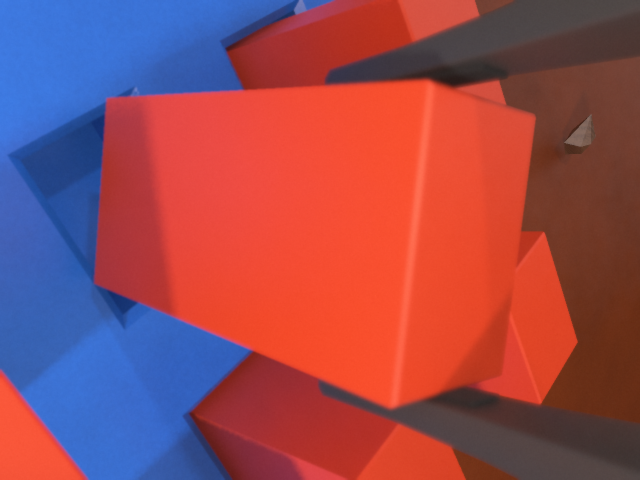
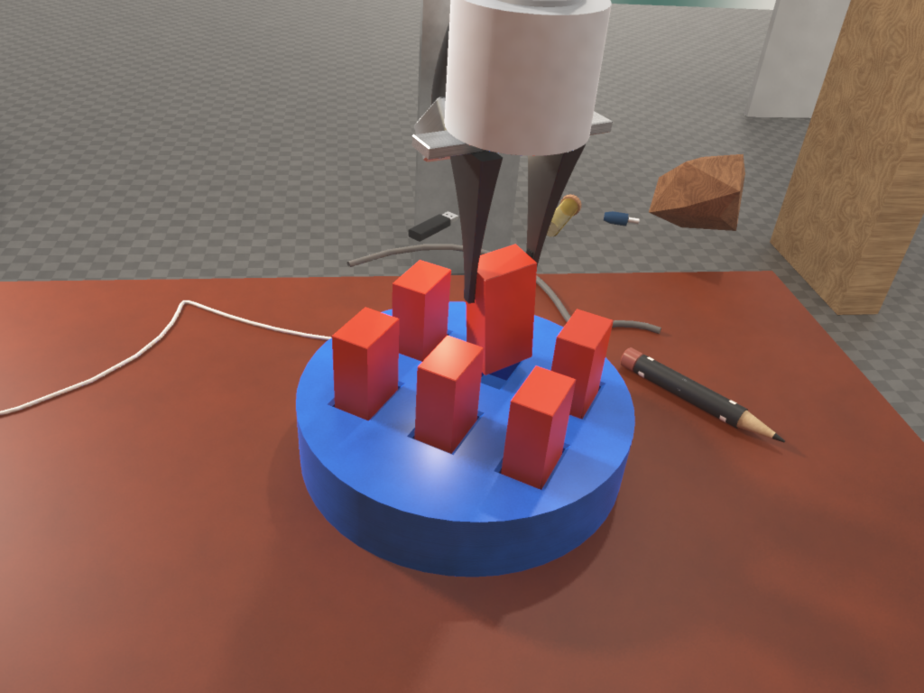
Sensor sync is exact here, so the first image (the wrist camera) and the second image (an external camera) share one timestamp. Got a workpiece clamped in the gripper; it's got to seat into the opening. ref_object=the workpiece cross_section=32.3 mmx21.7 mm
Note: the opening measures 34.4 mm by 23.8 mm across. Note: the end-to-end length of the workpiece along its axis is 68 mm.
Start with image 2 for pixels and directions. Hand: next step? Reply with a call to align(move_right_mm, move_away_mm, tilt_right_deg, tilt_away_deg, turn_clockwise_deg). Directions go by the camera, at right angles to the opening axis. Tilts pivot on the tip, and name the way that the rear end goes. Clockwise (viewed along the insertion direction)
align(-2.7, -0.3, 4, 5, -34)

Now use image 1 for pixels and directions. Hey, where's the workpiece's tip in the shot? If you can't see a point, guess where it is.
[154, 195]

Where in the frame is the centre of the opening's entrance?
[130, 208]

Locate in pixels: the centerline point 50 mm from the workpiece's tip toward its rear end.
[351, 228]

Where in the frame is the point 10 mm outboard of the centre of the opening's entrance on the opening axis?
[155, 207]

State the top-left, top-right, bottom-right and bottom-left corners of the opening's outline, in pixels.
[24, 159], [132, 99], [214, 246], [127, 315]

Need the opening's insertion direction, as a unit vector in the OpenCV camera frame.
[-0.68, -0.02, 0.73]

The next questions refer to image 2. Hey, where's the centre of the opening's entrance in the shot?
[493, 365]

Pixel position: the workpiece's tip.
[499, 356]

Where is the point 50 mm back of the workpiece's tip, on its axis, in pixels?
[500, 288]

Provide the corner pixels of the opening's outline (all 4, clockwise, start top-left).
[487, 345], [522, 357], [499, 387], [463, 374]

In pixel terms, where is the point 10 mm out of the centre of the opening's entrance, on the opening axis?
[495, 352]

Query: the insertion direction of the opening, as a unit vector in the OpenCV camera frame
[-0.06, 0.81, 0.59]

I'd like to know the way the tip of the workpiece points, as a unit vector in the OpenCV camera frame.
[0.02, 0.76, 0.65]

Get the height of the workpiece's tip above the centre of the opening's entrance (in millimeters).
7.3 mm

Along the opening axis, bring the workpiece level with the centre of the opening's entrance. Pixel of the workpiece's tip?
[498, 365]

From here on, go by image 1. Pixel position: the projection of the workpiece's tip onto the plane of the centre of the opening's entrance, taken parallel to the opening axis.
[136, 196]

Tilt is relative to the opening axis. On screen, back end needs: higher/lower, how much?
Higher, 7°

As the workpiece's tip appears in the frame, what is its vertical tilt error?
Tip tilted up

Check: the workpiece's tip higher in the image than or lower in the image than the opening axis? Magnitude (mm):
higher, 2.2 mm
